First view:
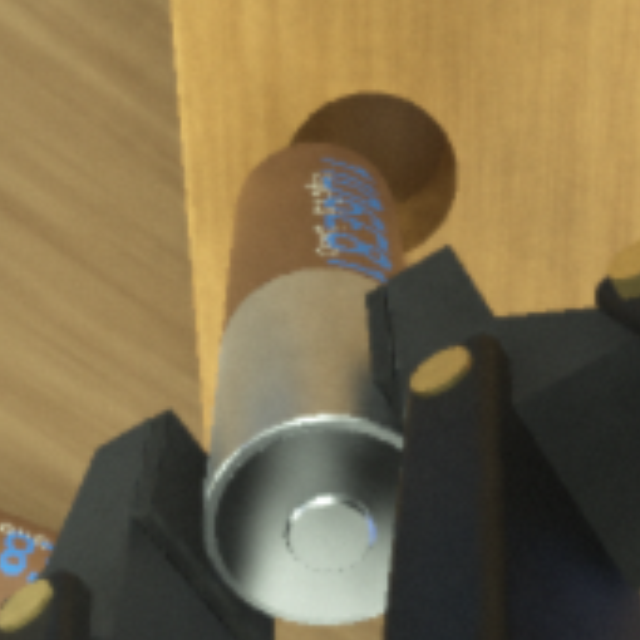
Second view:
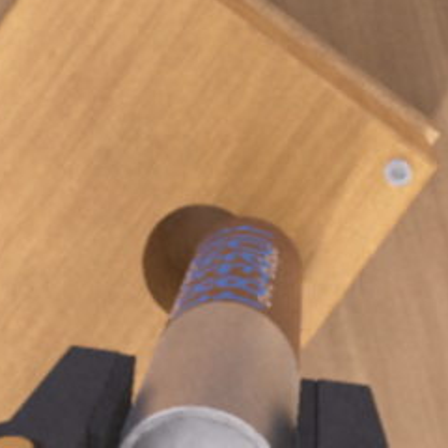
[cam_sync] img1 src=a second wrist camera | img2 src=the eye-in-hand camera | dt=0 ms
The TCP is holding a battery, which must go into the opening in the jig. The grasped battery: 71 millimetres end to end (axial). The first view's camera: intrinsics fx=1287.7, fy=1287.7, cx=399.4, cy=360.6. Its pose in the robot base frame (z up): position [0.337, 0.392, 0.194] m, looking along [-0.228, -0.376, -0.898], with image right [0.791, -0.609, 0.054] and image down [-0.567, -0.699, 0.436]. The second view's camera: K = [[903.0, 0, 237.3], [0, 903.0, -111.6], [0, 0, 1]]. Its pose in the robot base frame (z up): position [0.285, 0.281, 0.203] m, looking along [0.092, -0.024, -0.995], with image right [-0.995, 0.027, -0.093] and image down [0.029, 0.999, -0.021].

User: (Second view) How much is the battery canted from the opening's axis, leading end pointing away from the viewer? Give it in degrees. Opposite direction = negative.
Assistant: +2
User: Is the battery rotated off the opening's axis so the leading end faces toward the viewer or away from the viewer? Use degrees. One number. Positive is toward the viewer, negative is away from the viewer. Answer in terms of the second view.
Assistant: -2
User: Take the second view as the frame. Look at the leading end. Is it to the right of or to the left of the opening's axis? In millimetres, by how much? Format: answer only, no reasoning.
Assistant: 8.5 mm right
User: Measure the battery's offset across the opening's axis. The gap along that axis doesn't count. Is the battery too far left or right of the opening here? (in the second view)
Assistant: right
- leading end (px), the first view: [315, 218]
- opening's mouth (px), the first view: [370, 179]
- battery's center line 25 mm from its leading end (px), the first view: [319, 299]
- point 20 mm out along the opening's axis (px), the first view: [376, 231]
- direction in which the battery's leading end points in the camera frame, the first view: [-0.07, -0.46, 0.88]
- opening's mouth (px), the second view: [202, 265]
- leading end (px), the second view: [247, 273]
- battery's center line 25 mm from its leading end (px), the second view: [234, 331]
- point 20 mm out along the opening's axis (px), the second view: [186, 312]
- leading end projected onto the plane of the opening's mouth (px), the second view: [248, 269]
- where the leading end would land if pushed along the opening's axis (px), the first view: [315, 214]
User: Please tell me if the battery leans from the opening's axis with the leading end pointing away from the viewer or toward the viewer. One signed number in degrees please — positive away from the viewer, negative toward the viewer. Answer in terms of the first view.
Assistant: -2
